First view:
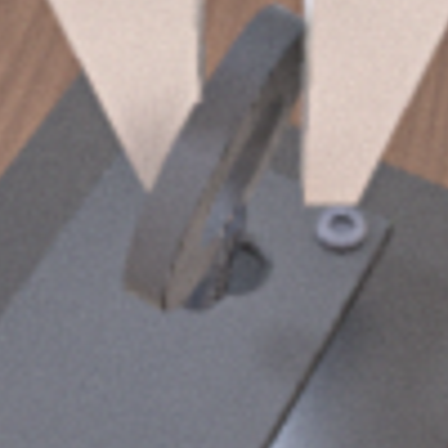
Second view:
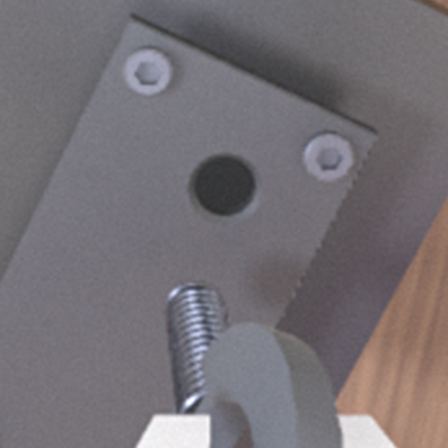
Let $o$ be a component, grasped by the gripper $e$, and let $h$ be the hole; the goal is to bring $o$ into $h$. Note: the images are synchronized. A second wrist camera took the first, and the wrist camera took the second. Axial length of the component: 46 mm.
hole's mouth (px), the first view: (233, 262)
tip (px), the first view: (195, 282)
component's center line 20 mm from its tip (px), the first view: (212, 205)
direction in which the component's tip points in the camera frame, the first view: [-0.13, 0.40, 0.91]
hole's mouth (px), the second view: (225, 189)
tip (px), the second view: (194, 306)
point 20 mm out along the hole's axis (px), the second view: (233, 253)
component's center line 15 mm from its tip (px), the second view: (209, 392)
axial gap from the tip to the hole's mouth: 12 mm
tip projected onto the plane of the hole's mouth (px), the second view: (193, 264)
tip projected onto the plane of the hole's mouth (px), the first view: (195, 333)
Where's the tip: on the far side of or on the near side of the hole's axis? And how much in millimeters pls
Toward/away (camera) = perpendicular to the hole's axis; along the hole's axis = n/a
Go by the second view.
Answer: 11 mm to the far side
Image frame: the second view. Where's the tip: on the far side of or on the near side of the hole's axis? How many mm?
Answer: 11 mm to the far side
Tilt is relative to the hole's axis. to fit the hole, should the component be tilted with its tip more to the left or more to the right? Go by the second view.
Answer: right
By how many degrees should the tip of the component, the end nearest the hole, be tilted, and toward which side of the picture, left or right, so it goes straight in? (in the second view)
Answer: 5° to the right
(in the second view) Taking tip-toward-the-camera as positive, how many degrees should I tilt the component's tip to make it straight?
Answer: -9 degrees
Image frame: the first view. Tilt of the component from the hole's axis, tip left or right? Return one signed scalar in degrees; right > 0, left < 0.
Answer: -6
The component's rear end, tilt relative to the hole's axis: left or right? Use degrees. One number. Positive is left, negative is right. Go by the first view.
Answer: -6
